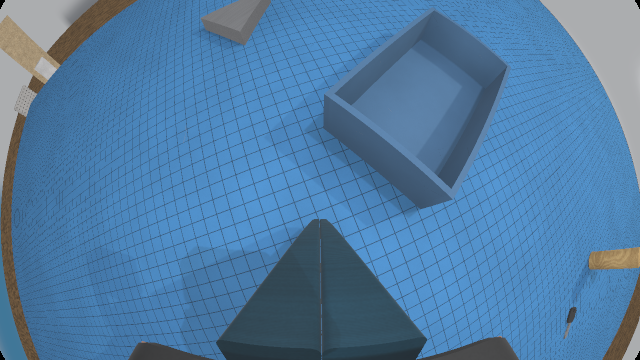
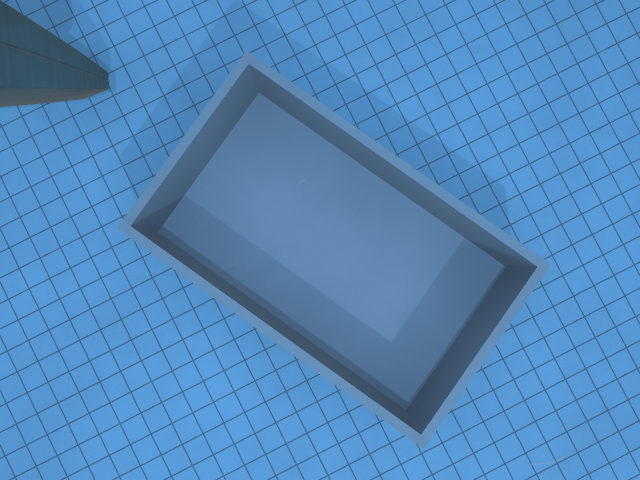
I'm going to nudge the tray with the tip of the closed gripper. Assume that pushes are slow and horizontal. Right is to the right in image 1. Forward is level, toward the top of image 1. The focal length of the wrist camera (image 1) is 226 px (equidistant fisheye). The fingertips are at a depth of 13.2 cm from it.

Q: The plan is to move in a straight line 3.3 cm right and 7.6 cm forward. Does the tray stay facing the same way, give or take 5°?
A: No
